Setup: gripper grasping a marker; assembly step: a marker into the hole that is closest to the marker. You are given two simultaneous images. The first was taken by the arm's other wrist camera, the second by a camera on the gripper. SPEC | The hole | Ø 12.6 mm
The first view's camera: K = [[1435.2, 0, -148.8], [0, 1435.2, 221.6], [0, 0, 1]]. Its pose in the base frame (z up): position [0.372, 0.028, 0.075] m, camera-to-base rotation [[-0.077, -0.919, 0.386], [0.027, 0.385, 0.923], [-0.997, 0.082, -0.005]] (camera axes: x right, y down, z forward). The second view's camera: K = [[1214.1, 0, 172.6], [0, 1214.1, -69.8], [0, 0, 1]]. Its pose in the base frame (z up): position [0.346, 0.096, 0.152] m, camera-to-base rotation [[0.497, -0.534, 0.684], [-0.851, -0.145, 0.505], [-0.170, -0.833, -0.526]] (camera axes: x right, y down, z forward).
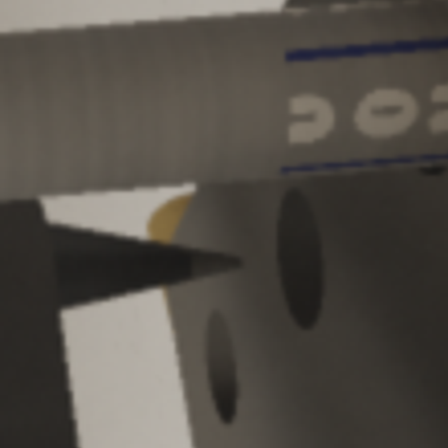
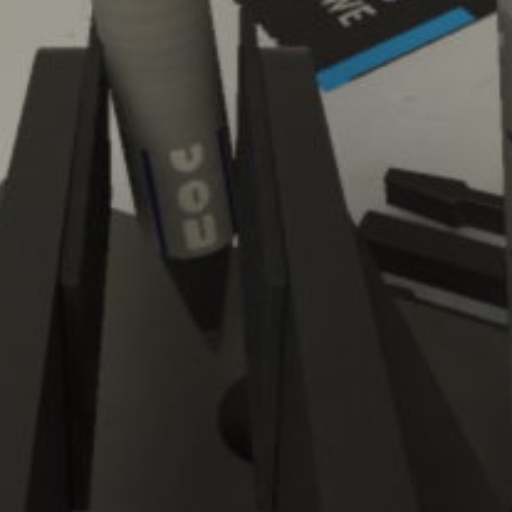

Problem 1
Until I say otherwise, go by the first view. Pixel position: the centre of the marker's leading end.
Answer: [240, 262]
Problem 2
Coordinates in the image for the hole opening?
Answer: [299, 258]
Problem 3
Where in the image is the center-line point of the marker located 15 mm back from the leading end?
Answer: [80, 266]
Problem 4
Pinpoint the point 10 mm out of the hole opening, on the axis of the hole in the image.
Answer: [185, 268]
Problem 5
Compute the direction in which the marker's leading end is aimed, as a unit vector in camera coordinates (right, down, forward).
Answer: [1.00, -0.02, -0.03]
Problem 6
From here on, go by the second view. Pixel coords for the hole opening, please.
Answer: [273, 414]
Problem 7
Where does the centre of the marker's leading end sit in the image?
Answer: [214, 350]
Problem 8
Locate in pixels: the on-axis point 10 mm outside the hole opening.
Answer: [261, 355]
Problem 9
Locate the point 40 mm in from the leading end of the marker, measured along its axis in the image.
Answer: [162, 65]
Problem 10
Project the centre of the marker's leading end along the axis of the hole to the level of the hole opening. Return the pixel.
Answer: [217, 365]
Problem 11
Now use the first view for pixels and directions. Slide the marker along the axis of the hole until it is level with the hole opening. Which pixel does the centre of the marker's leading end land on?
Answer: [267, 260]
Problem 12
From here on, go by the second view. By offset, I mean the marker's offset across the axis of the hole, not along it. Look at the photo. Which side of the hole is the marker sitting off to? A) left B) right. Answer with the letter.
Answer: A
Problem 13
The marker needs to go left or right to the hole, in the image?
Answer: Right
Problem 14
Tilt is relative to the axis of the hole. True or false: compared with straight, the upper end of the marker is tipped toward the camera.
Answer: False
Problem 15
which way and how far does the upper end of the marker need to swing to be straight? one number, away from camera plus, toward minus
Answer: -3°
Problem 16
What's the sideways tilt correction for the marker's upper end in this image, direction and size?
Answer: Left, 2°
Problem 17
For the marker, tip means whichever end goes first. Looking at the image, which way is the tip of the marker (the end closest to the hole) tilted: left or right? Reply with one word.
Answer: left
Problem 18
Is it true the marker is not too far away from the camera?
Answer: No
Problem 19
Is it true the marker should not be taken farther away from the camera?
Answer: Yes
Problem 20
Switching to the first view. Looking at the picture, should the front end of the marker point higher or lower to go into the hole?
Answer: higher
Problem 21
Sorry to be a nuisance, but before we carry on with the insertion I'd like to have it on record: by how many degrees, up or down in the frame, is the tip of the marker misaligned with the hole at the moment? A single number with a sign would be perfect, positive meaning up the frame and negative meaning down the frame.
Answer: -3°
